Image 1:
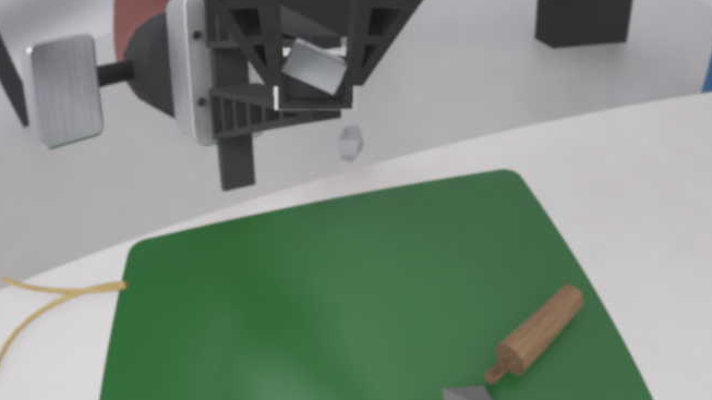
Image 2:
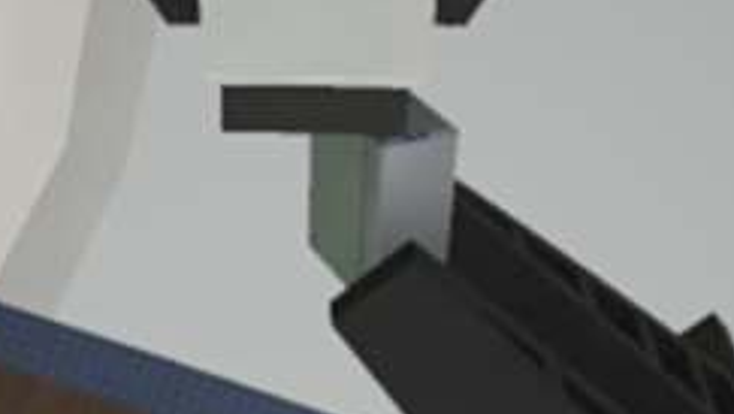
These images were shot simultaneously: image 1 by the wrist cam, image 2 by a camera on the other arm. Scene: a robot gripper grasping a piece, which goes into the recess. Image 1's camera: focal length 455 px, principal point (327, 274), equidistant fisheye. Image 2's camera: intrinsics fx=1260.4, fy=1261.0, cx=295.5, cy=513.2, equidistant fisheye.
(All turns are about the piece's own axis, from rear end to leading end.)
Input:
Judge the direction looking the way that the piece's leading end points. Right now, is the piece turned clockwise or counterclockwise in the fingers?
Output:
Clockwise
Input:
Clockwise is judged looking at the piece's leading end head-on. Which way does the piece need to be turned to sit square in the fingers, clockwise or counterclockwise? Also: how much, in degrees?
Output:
26° clockwise
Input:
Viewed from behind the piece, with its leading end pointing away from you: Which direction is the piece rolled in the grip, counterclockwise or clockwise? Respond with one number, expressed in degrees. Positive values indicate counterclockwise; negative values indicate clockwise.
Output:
-26
